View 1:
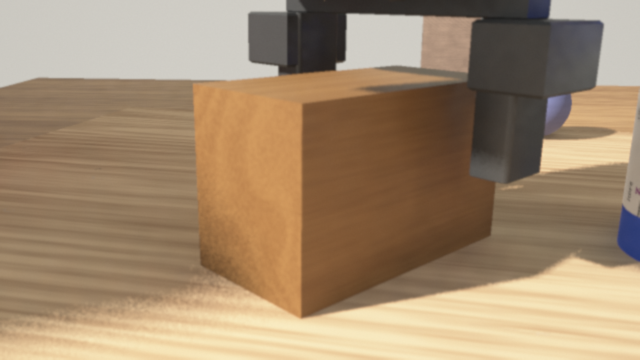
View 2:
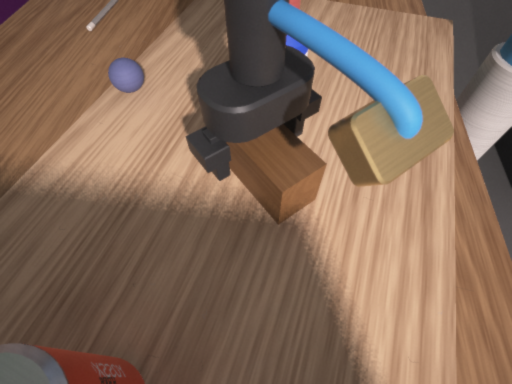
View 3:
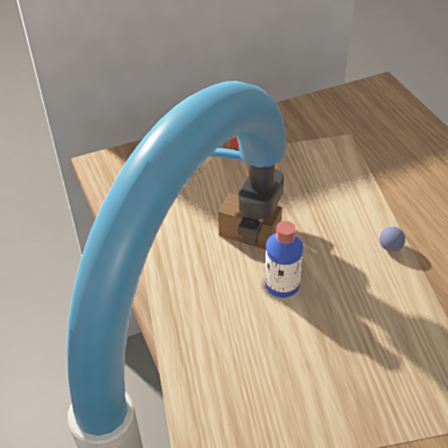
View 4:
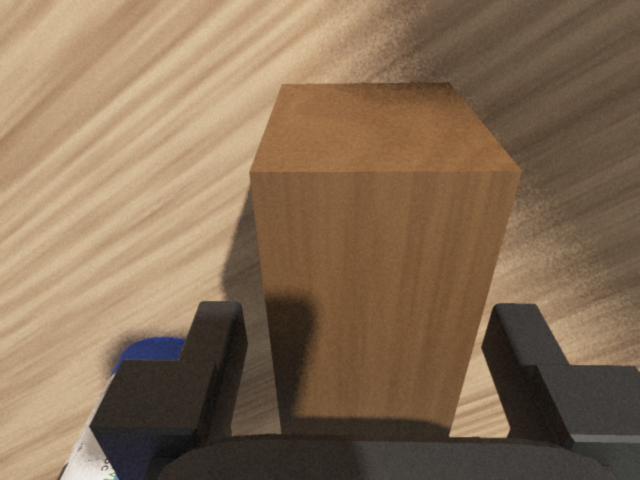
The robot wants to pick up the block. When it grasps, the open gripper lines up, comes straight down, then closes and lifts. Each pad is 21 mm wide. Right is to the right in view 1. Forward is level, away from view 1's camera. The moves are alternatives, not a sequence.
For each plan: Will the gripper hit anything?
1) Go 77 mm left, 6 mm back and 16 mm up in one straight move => Yes.
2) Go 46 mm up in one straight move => No.
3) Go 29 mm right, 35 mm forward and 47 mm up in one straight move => No.
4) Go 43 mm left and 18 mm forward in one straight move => Yes.
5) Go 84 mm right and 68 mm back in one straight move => Yes.
